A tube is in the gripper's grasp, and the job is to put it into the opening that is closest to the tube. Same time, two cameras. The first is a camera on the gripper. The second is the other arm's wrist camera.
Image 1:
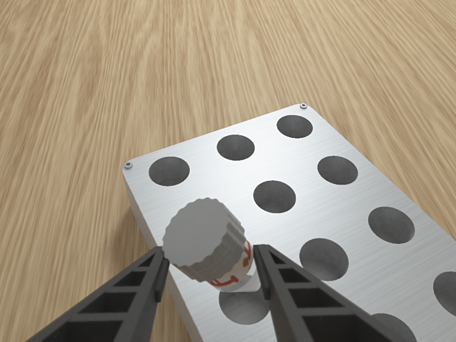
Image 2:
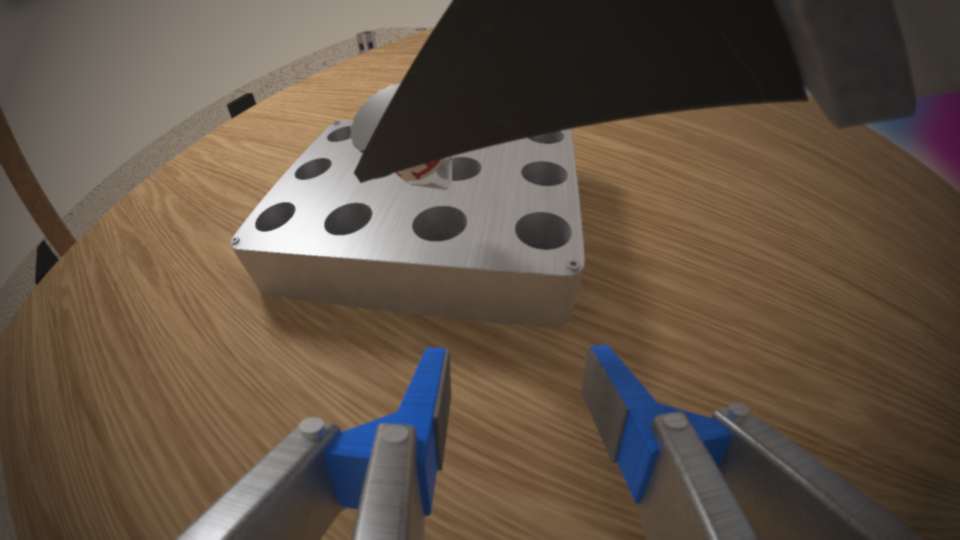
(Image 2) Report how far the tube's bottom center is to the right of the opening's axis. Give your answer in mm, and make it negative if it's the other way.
5.0
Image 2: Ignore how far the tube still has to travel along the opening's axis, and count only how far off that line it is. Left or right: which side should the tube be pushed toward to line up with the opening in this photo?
left
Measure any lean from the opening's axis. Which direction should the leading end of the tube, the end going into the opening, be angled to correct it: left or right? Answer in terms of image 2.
left
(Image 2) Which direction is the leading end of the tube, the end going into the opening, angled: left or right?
right
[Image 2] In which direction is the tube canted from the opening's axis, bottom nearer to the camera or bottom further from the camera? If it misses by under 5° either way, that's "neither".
further
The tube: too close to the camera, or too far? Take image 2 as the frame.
Too close
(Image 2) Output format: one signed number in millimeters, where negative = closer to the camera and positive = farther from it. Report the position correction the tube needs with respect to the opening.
0.9
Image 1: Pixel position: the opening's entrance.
x=245, y=298
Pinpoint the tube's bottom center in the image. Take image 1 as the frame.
x=254, y=285
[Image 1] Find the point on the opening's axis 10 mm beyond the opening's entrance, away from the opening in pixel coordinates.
x=246, y=288
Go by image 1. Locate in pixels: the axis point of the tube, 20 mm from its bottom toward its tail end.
x=232, y=265
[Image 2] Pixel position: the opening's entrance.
x=439, y=222
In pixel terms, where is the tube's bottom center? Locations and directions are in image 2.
x=445, y=184
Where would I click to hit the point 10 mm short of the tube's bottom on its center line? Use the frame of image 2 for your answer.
x=435, y=172
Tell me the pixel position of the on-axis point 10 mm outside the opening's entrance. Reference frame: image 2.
x=437, y=205
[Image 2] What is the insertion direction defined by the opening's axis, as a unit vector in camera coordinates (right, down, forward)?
[0.04, 0.68, 0.74]
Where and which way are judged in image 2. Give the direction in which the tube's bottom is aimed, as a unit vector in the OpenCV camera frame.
[0.33, 0.27, 0.91]
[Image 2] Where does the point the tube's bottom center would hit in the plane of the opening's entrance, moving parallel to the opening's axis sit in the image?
x=450, y=222
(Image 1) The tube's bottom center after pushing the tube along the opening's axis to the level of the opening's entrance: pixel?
x=251, y=306
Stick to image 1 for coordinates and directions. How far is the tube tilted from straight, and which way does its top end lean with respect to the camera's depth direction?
6 degrees, top end toward the camera
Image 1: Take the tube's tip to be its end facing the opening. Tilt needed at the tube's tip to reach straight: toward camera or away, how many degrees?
Toward, 6°
